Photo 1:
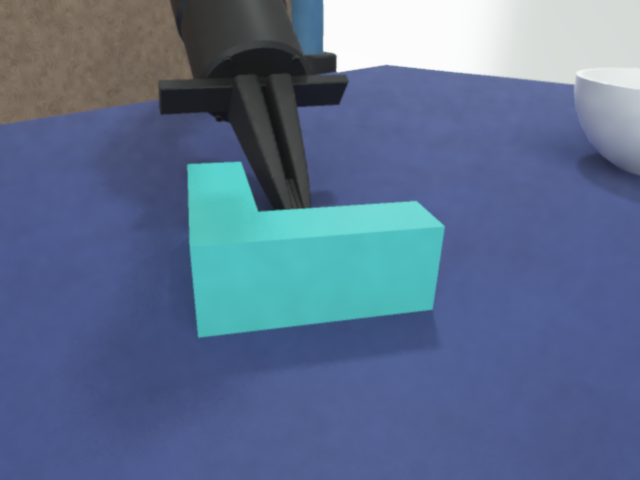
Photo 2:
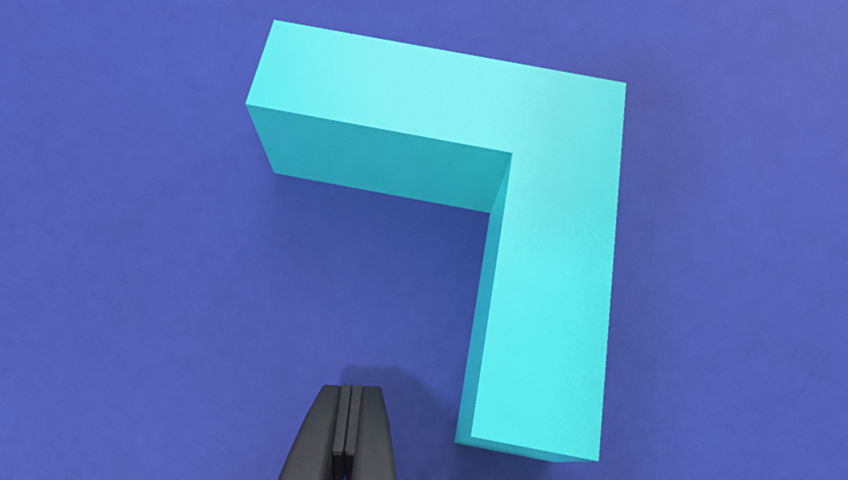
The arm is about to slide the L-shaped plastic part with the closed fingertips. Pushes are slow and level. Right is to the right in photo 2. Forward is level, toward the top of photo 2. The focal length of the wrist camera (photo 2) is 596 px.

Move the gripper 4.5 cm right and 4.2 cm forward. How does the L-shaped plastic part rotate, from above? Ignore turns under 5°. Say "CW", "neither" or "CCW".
CCW
